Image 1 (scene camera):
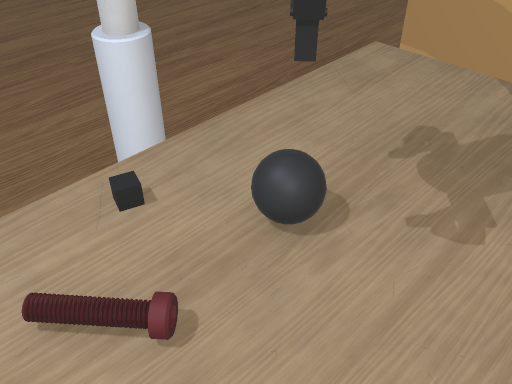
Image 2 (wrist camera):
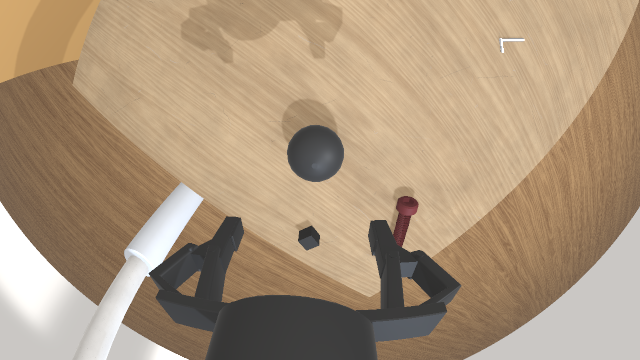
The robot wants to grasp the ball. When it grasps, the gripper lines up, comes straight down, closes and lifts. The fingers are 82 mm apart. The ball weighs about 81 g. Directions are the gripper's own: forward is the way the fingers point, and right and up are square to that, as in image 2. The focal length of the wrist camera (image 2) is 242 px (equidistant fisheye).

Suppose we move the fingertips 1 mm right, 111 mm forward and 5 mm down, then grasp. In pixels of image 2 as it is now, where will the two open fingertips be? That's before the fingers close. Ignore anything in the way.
(274, 159) and (352, 161)

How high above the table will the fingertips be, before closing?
52 mm

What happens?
It slips out of the fingers as they lift.

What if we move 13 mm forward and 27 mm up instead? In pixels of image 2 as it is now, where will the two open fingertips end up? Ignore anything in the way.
(241, 178) and (371, 181)

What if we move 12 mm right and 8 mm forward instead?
(262, 218) and (384, 220)
